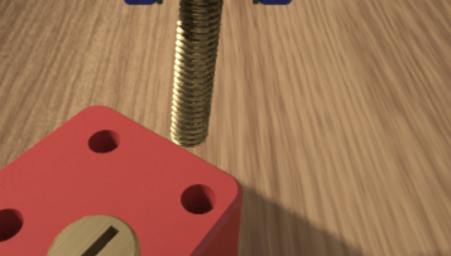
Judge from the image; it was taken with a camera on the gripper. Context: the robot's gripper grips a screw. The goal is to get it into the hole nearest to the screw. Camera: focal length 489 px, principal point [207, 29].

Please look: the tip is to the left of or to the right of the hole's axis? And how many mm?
Left, 3 mm

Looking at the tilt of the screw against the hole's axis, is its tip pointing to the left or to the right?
Left

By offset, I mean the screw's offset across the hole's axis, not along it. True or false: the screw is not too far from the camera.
False

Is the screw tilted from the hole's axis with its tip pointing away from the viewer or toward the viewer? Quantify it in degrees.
Toward, 5°

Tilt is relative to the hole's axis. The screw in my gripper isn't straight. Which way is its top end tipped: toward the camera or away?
Away from the camera.
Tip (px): [188, 135]
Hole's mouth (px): [198, 198]
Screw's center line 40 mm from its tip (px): [199, 22]
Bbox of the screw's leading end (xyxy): [170, 123, 207, 148]
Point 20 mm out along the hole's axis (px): [199, 158]
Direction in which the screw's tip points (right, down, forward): [-0.09, 0.87, 0.48]
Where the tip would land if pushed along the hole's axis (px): [188, 195]
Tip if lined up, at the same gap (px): [199, 138]
